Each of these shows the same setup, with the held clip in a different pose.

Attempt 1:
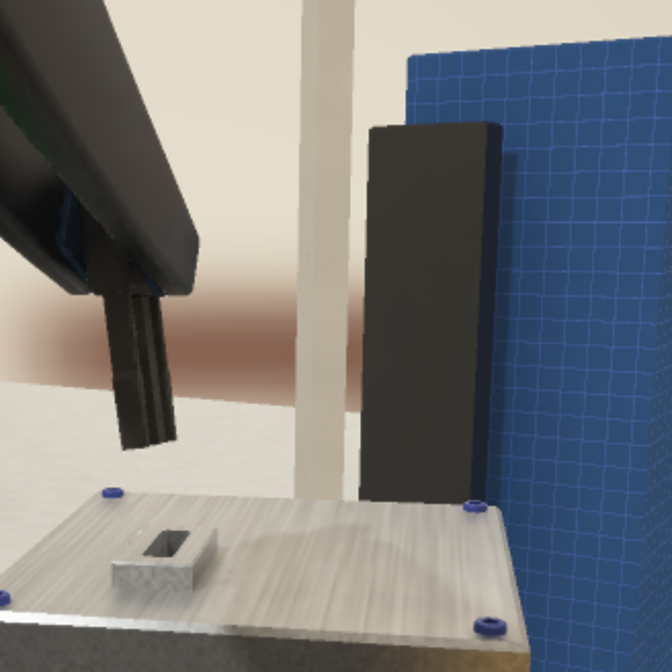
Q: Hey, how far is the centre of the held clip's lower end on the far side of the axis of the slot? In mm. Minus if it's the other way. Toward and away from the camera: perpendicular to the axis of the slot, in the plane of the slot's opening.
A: -13.8
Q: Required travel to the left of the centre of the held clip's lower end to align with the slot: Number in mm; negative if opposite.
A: -2.7
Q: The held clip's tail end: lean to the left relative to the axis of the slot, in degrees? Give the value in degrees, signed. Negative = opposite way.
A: +6.6
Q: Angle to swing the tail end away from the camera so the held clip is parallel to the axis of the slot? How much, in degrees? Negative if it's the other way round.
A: -8.1
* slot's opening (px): [167, 543]

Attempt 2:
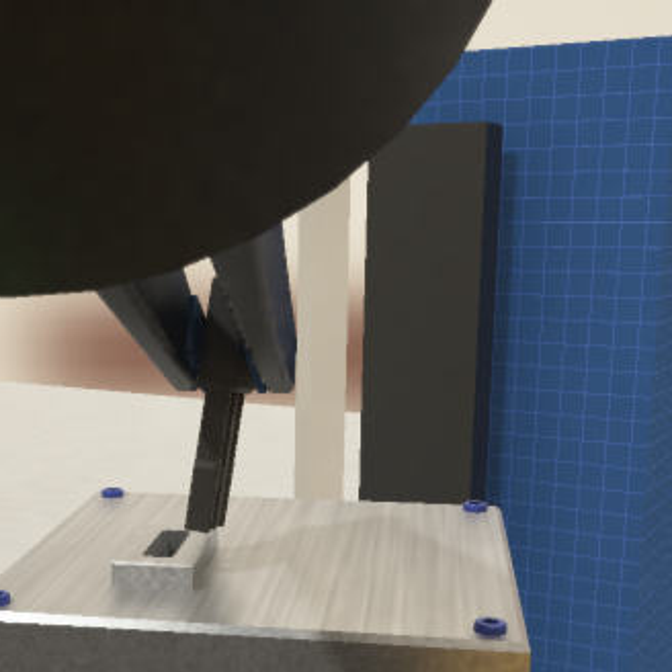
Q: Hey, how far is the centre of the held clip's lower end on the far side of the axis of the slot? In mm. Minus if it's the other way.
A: +1.0
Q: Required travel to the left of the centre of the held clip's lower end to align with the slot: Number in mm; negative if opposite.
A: +6.5
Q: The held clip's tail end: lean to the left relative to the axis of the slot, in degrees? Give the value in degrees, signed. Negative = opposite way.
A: -8.9
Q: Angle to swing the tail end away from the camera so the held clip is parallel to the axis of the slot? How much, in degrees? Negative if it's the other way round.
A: -7.5
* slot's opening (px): [167, 543]

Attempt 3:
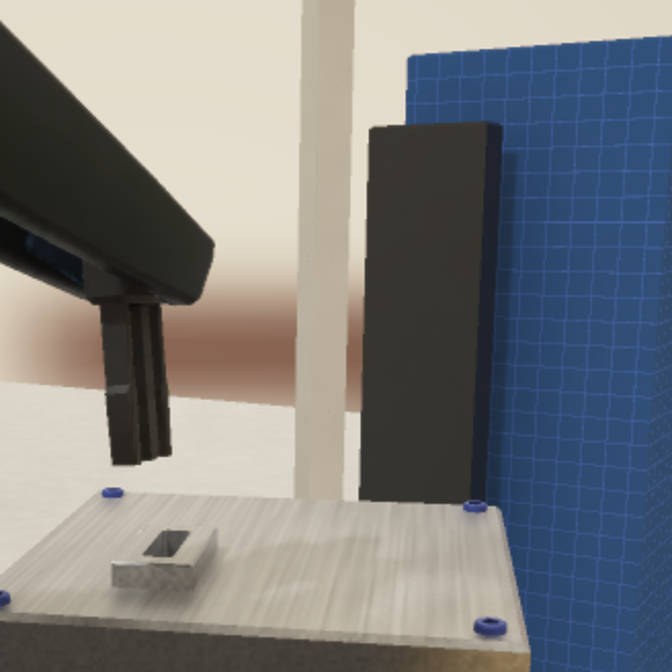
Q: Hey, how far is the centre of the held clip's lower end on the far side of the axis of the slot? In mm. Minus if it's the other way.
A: -22.0
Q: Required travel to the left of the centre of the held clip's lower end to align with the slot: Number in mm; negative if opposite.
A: -3.9
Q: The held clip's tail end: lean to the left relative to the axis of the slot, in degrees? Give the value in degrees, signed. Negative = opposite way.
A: +3.8
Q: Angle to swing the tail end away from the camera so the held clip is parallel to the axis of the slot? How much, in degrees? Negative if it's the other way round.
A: -6.5
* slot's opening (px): [167, 543]
